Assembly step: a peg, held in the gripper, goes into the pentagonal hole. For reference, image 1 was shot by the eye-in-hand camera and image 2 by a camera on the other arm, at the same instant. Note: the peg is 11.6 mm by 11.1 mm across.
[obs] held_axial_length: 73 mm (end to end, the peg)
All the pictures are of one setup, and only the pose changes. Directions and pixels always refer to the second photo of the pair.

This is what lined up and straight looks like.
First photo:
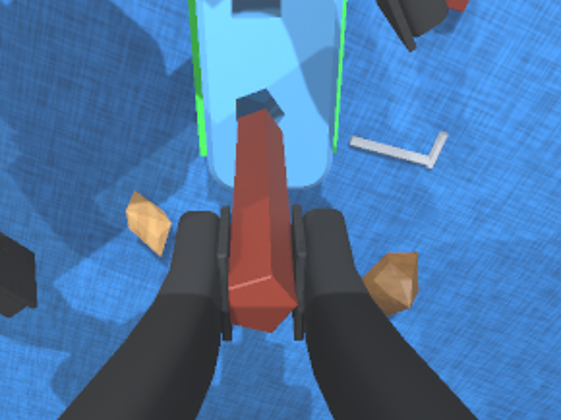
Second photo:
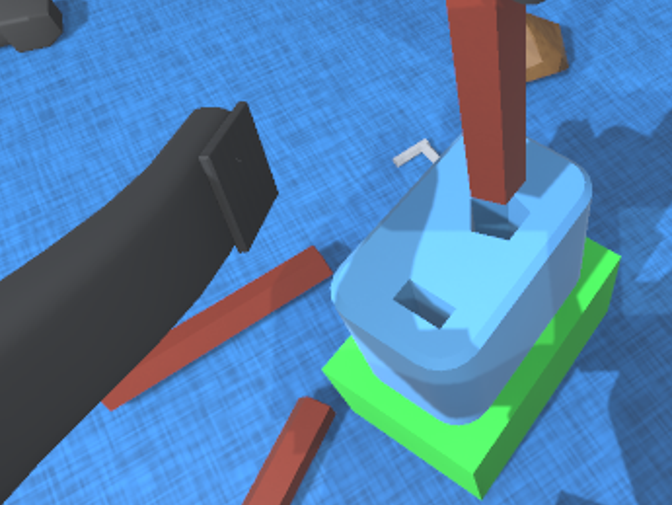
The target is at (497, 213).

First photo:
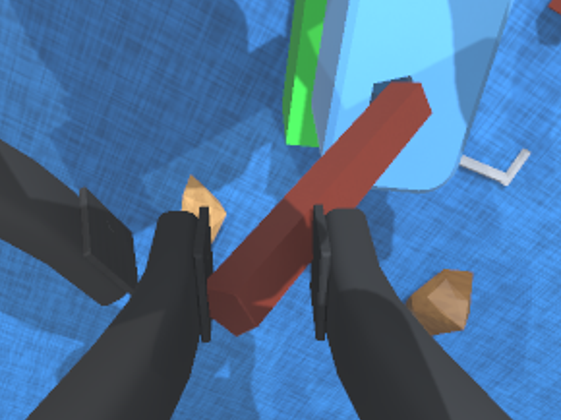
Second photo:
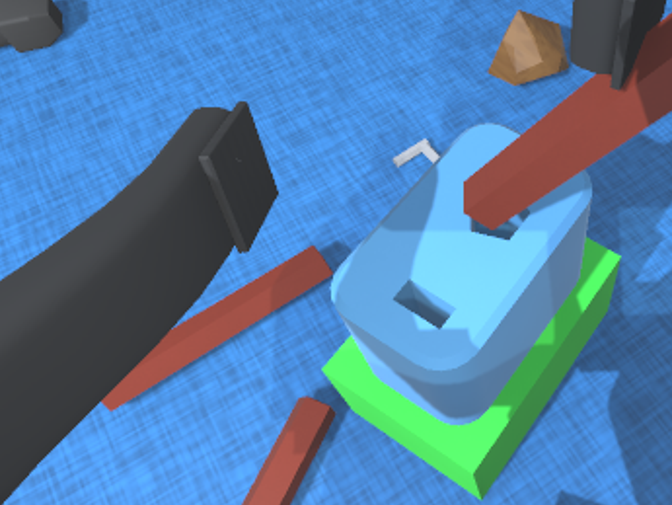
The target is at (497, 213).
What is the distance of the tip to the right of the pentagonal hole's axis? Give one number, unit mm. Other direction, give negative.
-2.8
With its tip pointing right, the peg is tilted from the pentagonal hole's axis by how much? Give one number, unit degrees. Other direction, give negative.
-34
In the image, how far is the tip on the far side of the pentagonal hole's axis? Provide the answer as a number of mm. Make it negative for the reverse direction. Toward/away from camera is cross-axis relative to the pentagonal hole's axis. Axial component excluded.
-0.6
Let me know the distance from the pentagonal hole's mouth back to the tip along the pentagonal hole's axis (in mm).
5.3

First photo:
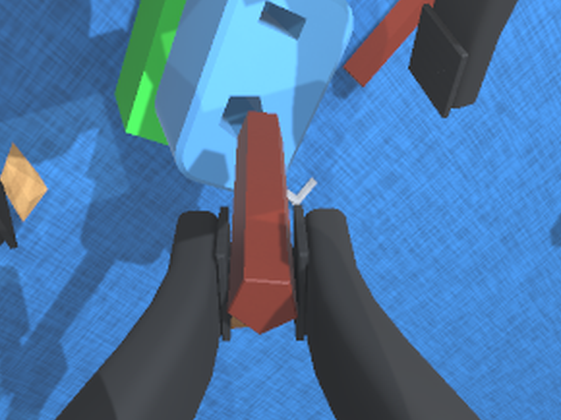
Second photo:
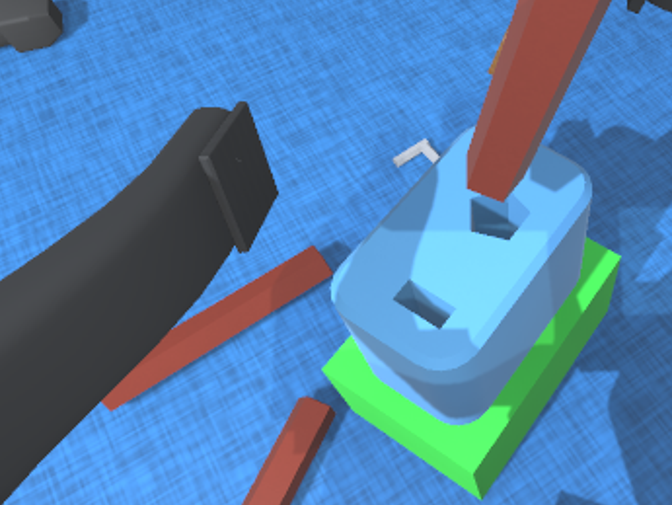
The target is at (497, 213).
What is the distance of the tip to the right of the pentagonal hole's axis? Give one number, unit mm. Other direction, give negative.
-0.6
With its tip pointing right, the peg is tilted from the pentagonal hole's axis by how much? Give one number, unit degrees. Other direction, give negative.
-14
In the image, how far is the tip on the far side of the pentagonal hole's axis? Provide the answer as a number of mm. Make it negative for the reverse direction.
-3.6
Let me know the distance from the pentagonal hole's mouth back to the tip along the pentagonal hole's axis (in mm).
18.9

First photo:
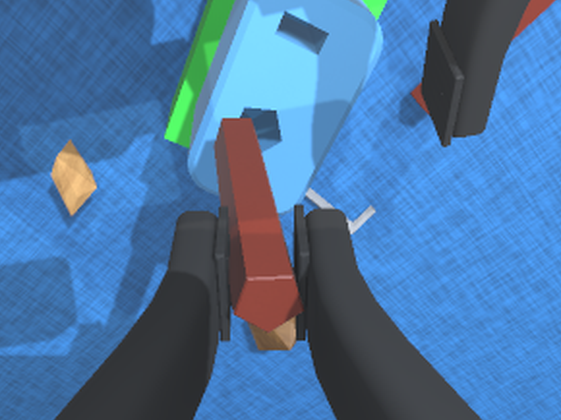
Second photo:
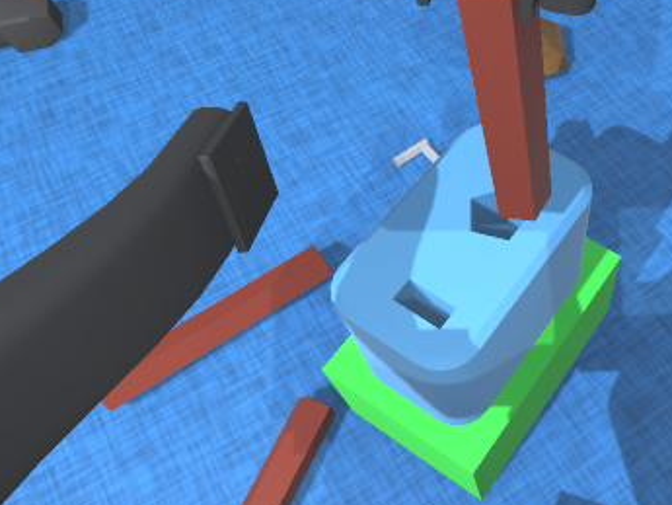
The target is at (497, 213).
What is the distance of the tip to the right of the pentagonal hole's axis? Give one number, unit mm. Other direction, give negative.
+5.1
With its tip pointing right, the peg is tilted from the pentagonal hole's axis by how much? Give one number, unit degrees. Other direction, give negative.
+4
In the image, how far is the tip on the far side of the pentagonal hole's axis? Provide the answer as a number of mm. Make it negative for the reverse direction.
-3.3
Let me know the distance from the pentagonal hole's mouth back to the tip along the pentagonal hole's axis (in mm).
10.2

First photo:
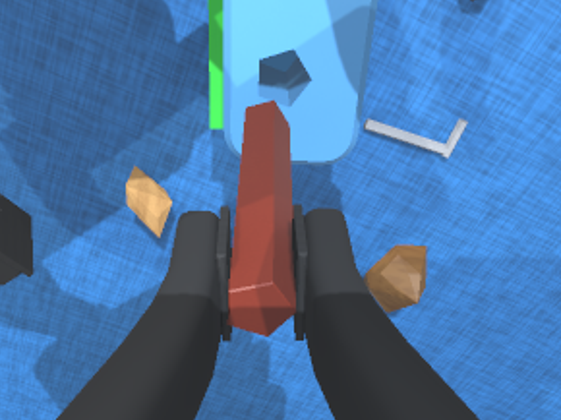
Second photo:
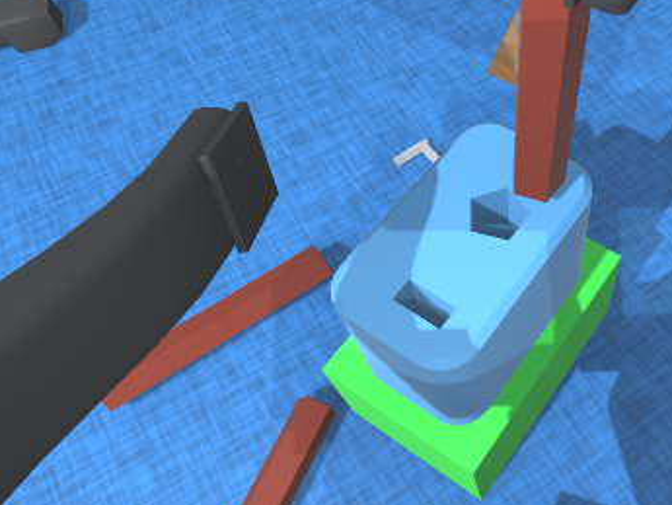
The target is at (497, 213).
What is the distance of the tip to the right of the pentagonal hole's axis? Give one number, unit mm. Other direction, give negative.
+8.5
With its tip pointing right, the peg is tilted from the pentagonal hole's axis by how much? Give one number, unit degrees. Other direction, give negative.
-3
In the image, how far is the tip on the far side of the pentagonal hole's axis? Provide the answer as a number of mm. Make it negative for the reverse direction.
+5.2
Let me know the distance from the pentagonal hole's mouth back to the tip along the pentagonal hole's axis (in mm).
4.4
